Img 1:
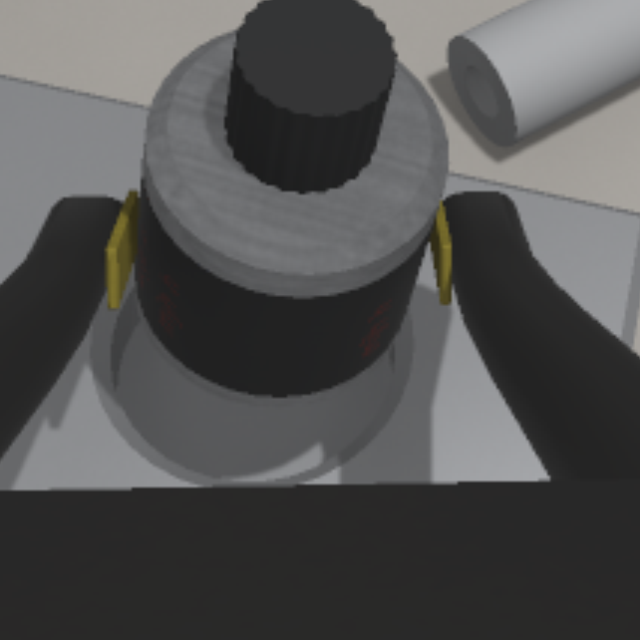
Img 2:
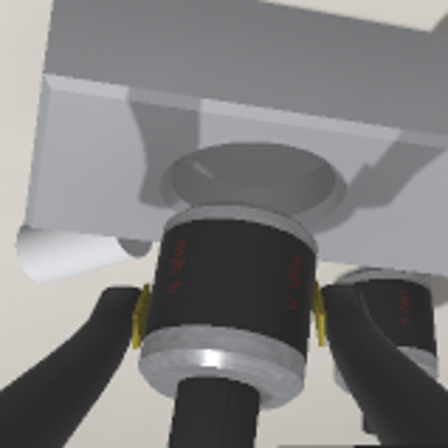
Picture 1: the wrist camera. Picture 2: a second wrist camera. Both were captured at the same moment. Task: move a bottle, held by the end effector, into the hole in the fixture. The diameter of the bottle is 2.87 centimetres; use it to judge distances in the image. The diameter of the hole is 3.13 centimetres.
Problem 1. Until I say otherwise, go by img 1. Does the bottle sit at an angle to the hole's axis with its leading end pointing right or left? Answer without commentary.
left
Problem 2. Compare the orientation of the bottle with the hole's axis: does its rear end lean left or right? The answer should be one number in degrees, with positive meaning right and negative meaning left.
6.6
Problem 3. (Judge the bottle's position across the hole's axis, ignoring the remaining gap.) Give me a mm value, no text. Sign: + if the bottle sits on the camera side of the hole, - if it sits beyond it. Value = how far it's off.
-0.9
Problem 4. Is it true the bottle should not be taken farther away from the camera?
Yes
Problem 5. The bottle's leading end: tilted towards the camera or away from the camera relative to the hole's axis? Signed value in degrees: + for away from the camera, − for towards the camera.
-0.5
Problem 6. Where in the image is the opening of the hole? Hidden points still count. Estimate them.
(252, 338)
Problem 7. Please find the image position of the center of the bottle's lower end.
(270, 293)
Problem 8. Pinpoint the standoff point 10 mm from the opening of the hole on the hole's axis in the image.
(250, 293)
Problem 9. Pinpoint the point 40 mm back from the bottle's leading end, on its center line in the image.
(313, 64)
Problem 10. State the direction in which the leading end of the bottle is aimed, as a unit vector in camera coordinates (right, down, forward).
[-0.15, 0.63, 0.76]
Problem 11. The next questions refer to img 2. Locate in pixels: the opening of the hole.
(253, 191)
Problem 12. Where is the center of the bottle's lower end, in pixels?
(242, 232)
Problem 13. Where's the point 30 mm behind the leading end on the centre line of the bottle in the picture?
(219, 389)
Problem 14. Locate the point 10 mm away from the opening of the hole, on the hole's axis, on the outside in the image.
(252, 238)
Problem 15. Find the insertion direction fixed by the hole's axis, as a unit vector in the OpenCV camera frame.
[-0.01, -0.87, 0.50]
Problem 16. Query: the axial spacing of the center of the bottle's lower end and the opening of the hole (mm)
8.2 mm
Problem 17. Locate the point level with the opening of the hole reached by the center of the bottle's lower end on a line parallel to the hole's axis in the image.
(242, 194)
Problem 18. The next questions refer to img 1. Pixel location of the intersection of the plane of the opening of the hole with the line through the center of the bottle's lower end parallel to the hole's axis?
(271, 329)
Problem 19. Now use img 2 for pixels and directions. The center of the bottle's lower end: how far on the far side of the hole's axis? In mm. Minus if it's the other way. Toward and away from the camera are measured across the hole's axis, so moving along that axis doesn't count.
1.1
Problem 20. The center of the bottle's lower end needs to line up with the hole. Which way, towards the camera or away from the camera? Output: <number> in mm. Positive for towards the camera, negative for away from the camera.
1.1
